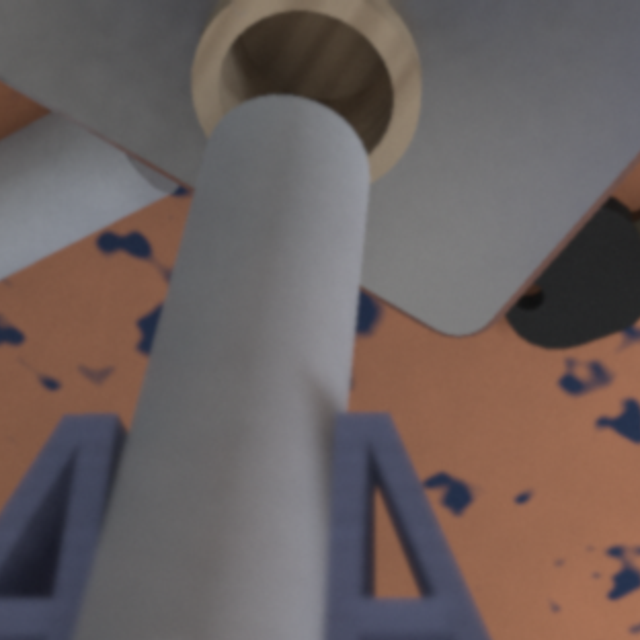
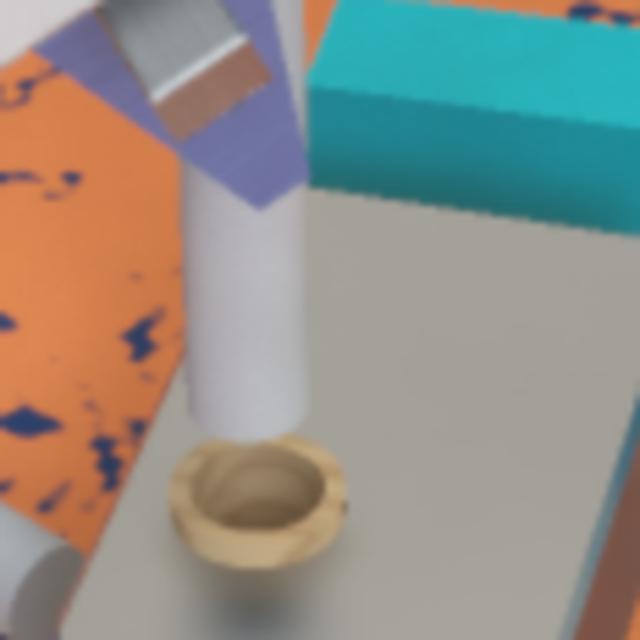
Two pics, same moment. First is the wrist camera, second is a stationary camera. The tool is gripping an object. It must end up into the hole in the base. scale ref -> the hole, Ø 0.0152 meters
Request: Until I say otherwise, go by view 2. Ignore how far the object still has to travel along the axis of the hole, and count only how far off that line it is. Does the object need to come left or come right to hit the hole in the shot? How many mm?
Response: Right, 1 mm
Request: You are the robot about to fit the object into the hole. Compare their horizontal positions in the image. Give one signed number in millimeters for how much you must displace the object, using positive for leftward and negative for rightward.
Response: -1 mm
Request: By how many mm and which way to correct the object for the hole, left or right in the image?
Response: 1 mm right
